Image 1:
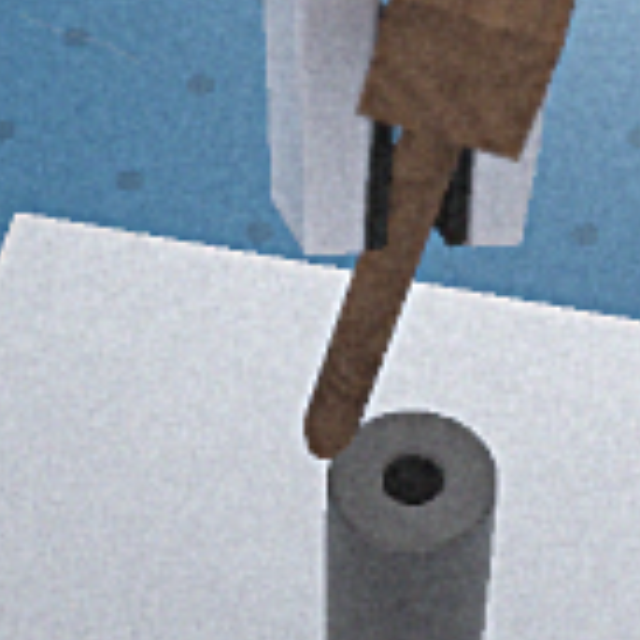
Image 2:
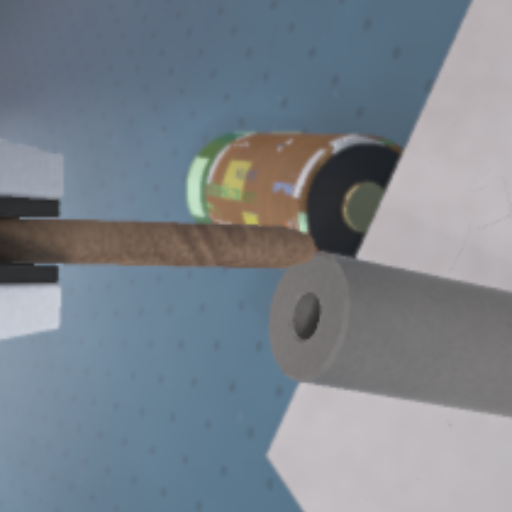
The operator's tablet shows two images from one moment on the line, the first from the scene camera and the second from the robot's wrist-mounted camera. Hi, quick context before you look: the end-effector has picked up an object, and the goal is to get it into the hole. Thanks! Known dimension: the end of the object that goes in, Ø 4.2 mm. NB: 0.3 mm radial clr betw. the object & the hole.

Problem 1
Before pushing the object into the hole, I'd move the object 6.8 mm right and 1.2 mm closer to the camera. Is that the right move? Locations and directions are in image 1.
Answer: Not yet. Swing the object's back end 10° left and 3° farther from the camera, pivoting on its tip. Then make that move, and slide it straight in.
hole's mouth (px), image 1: (412, 477)
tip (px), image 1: (323, 444)
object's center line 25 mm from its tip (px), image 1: (389, 258)
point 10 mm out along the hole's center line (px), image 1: (416, 402)
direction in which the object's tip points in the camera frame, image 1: [-0.27, 0.61, 0.74]
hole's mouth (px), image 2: (303, 315)
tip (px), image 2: (307, 247)
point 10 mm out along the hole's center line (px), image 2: (213, 298)
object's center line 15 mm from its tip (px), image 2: (158, 243)
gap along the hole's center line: 2.6 mm
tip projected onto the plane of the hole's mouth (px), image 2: (330, 252)
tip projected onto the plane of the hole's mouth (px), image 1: (323, 462)
